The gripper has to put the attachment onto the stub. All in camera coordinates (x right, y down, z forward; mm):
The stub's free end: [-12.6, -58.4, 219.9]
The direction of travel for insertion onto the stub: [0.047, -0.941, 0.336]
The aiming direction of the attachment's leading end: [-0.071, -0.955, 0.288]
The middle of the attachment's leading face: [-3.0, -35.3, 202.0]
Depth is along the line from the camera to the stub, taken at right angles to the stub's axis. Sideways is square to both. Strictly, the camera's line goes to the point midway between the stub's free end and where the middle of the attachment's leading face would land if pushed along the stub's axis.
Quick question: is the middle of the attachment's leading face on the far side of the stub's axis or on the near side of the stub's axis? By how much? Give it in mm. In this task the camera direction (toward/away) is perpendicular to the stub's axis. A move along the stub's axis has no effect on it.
near side, 9.9 mm

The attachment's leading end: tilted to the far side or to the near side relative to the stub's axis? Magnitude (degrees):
near side, 2.4°

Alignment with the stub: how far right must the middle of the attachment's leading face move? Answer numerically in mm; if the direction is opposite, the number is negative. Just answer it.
-10.2

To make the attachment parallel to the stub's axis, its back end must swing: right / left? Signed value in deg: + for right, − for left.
-7.0
